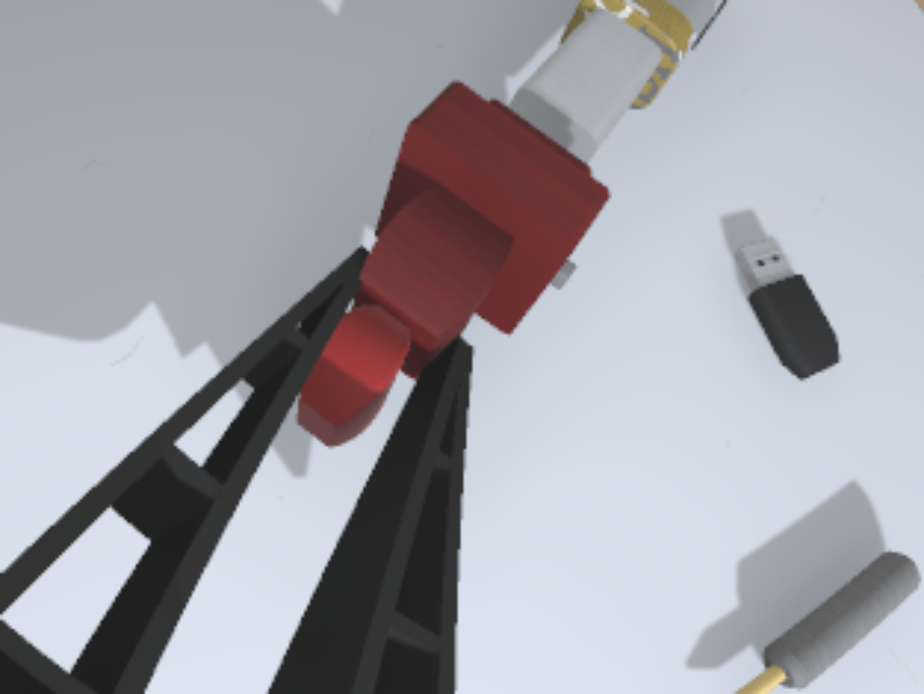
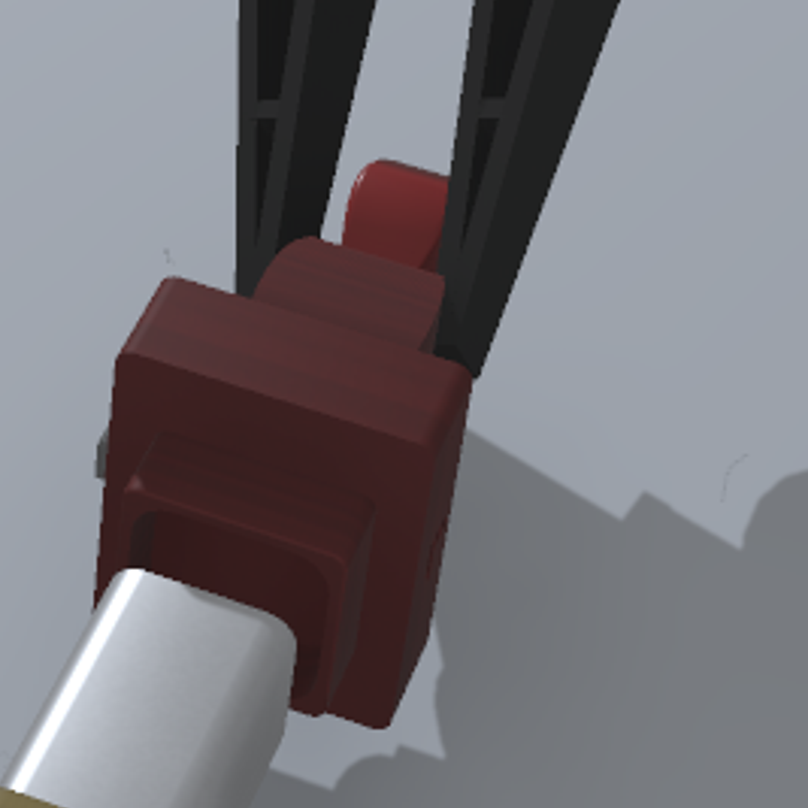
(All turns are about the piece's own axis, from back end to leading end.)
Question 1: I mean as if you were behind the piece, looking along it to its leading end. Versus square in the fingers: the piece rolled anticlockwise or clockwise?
Anticlockwise
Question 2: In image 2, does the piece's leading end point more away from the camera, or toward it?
Toward
